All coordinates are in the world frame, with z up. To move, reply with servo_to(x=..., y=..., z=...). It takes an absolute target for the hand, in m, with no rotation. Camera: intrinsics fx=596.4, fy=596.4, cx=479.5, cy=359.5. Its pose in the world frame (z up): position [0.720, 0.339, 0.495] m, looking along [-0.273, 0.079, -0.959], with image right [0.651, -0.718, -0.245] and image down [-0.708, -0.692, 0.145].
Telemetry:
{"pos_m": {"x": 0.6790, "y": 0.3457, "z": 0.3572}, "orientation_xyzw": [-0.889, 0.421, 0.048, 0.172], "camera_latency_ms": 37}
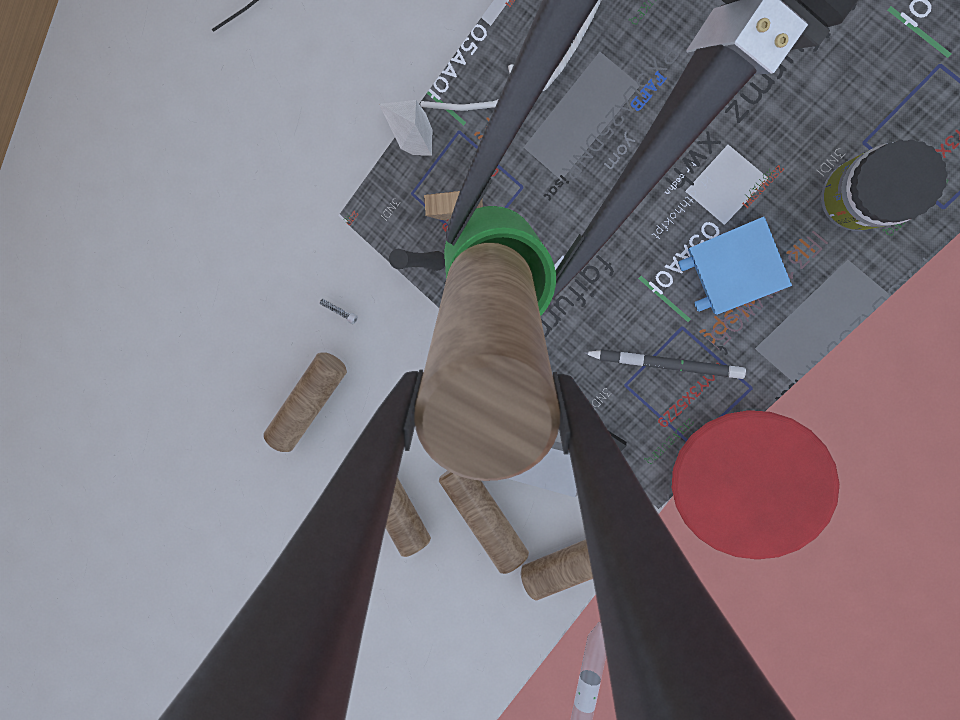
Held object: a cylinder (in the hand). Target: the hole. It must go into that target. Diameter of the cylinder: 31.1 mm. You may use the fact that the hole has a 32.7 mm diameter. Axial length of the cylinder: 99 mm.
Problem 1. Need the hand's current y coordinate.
0.3457
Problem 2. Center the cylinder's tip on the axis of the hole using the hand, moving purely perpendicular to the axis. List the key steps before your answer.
Now at {"x": 0.6790, "y": 0.3457, "z": 0.3572}
Move by {"x": 0.0029, "y": -0.0032, "z": -0.0015}
x: 0.6790 + 0.0029 = 0.6819
y: 0.3457 - 0.0032 = 0.3425
z: 0.3572 - 0.0015 = 0.3557
=> servo_to(x=0.6819, y=0.3425, z=0.3557)
